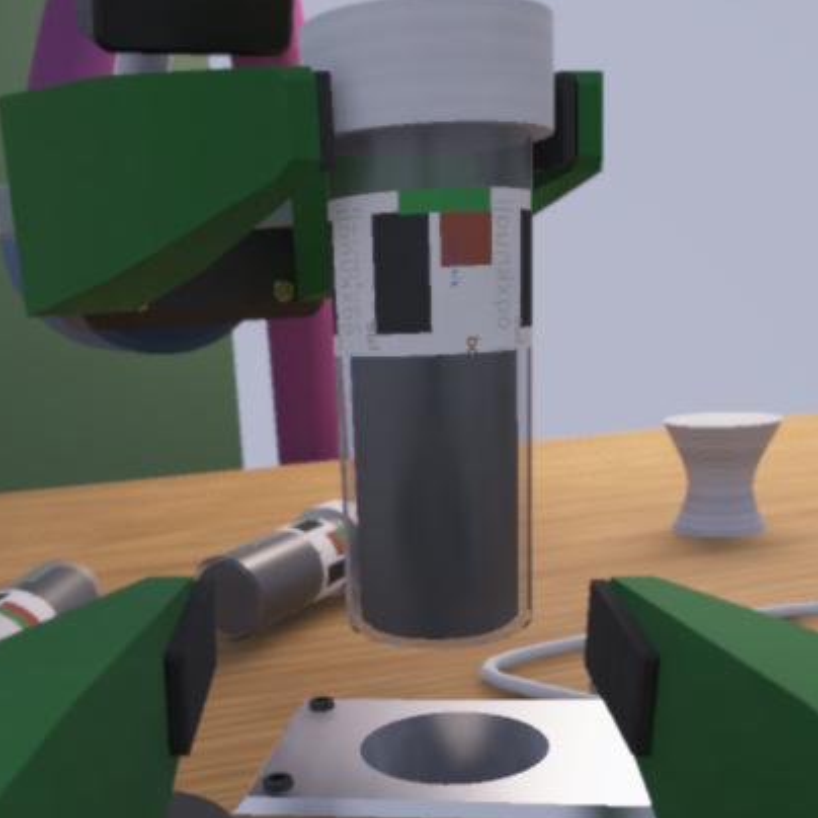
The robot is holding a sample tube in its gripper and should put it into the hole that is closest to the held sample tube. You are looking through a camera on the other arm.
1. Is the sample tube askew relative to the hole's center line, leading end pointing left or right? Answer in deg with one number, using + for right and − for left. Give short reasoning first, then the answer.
Leading end at [439, 624]
50 mm back along its center line: [431, 277]
If it were straight, that would be at [426, 277]
The difference has a component of 4.6 px right
At about 7.25 px/mm, that's 4.6 / 7.25 = 0.6 mm
Its top leans asin(0.6 / 50) = 1° that way, so its leading end points left
=> -1
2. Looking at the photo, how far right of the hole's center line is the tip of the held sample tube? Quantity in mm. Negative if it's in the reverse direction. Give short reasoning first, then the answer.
Leading end at [439, 624], hole at [454, 745]
Gap along the axis ≈ 18.4 mm
Pushed straight in, it lands at [444, 737]
Its miss has a component of 9.9 px left
Scale that way ≈ 6.52 px/mm
Offset = 9.9 / 6.52 = 1.5 mm
=> -1.5
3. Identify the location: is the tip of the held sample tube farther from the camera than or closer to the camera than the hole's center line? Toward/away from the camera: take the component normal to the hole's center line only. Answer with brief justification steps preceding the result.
Leading end at [439, 624], hole at [454, 745]
Gap along the axis ≈ 18.4 mm
Pushed straight in, it lands at [444, 737]
Its miss has a component of 8.1 px farther from the camera
Scale that way ≈ 2.49 px/mm
Offset = 8.1 / 2.49 = 3.3 mm
=> farther
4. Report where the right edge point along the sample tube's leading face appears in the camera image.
[522, 622]
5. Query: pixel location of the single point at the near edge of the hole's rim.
[456, 784]
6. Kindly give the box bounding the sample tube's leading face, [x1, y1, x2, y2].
[357, 603, 522, 648]
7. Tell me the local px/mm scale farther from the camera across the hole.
2.5
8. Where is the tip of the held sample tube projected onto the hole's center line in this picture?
[450, 630]
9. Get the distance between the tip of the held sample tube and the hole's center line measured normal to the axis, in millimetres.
3.6
